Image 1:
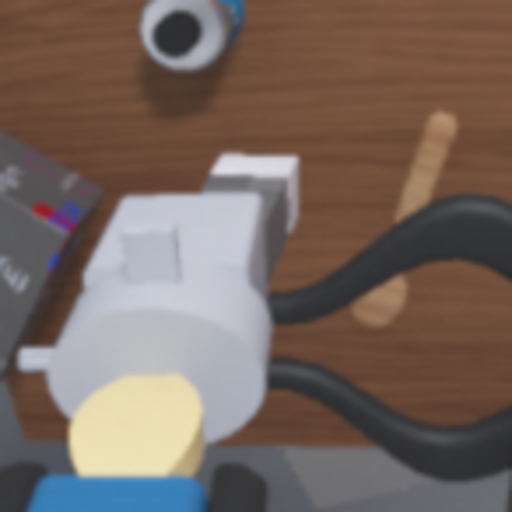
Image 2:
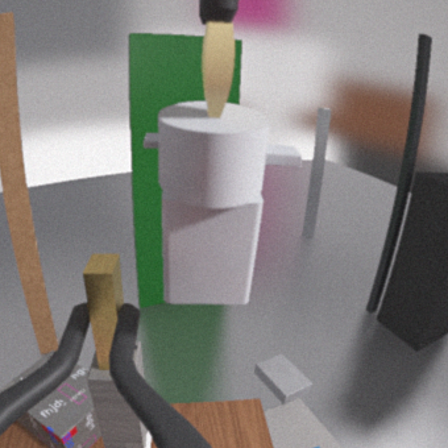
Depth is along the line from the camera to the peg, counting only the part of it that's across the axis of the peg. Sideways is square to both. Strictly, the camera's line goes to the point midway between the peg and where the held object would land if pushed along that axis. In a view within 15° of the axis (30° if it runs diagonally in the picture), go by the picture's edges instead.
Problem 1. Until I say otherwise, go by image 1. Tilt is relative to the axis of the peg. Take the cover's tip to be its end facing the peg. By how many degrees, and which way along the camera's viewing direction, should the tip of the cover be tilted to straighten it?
4° toward the camera
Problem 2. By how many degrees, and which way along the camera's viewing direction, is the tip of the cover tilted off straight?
4° away from the camera
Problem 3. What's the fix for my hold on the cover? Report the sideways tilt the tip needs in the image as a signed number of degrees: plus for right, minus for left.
6°
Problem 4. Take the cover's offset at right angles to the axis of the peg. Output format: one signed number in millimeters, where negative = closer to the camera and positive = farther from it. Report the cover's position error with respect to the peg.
-26
